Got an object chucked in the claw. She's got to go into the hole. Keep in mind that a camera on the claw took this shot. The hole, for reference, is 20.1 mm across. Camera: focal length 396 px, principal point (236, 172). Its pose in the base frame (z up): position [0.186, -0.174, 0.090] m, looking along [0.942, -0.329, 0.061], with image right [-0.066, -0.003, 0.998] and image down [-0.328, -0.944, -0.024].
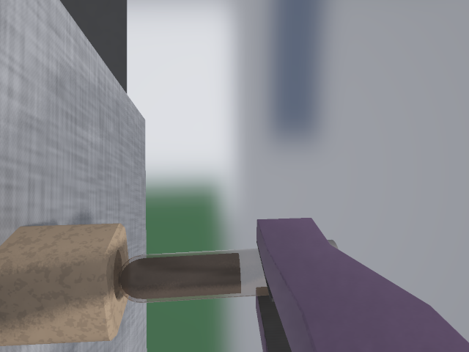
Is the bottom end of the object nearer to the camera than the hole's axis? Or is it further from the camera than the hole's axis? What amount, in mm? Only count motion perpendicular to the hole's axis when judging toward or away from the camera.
Nearer, 7.4 mm

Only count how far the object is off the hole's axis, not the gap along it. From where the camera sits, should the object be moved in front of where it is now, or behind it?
behind
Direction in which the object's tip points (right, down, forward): [-1.00, 0.04, -0.05]
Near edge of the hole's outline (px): (114, 273)

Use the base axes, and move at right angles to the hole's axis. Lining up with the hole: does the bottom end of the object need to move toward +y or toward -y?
-y

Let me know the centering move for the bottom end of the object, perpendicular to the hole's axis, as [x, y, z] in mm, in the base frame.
[7.6, -1.9, 0.0]
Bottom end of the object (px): (119, 279)

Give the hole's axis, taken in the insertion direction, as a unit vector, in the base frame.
[0.00, 0.00, -1.00]

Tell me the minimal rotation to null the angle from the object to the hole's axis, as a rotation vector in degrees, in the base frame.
[1, 0, 0]
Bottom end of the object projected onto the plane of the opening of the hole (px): (115, 279)

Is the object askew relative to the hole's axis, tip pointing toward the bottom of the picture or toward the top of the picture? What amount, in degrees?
Down, 1°

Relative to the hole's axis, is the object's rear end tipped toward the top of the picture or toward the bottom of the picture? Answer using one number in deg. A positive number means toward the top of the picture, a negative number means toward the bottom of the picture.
1
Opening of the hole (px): (120, 273)
